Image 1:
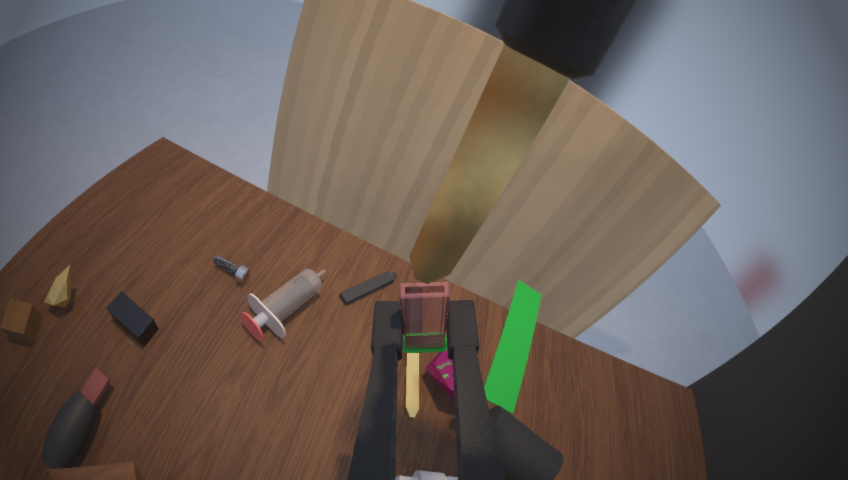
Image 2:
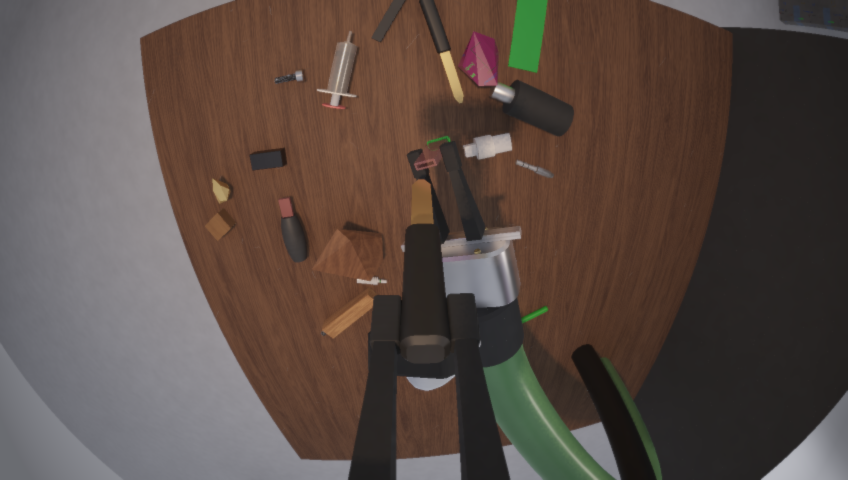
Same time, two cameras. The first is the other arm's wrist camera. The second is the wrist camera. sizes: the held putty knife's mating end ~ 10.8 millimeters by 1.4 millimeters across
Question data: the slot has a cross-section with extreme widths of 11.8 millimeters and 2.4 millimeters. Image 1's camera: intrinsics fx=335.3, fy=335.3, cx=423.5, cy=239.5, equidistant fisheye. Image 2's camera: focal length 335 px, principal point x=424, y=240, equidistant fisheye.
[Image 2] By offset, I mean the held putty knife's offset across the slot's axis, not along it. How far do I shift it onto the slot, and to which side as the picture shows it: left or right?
1 mm to the left
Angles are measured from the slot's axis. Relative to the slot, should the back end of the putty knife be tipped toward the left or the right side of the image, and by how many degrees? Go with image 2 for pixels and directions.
Toward the left side, 17 degrees
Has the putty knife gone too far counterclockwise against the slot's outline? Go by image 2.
No
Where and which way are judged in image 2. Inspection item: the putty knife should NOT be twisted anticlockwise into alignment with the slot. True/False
False
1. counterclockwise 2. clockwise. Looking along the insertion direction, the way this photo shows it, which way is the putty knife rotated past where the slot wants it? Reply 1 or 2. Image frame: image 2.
2
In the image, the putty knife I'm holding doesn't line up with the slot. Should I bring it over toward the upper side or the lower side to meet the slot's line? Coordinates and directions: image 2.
upper
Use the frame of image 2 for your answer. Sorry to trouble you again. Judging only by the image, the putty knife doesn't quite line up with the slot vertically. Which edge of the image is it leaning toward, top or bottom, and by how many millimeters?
Bottom, 5 mm
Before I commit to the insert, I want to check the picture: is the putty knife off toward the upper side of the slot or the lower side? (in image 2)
It's off toward the lower side in the picture.
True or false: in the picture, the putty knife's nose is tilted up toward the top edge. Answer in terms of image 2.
False
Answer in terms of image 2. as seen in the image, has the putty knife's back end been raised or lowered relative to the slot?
it's been raised.
